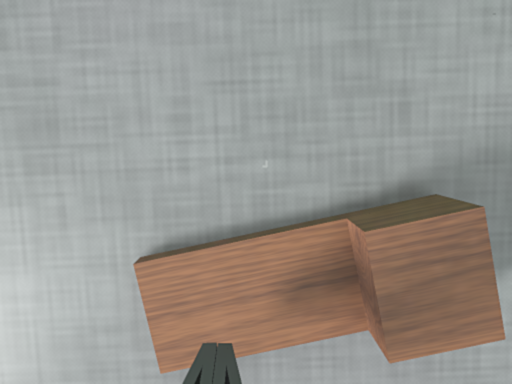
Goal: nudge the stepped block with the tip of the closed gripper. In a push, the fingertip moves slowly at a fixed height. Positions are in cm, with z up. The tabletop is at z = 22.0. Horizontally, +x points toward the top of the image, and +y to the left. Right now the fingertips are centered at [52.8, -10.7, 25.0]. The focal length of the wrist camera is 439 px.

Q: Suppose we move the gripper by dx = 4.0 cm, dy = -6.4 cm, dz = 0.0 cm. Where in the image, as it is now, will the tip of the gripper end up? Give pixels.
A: [419, 236]

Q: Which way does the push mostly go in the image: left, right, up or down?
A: right

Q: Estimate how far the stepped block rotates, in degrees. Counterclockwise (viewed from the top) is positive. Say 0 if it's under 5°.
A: -10
